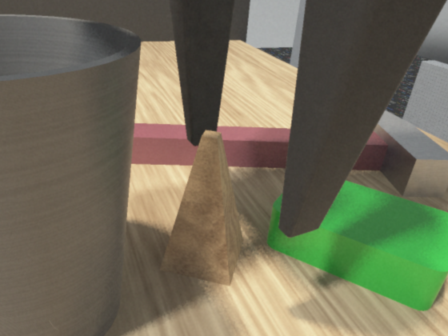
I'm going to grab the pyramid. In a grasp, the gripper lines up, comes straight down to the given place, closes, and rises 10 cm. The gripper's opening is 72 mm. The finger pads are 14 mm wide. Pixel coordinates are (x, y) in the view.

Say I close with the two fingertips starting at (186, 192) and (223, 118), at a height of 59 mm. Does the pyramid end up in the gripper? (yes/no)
yes
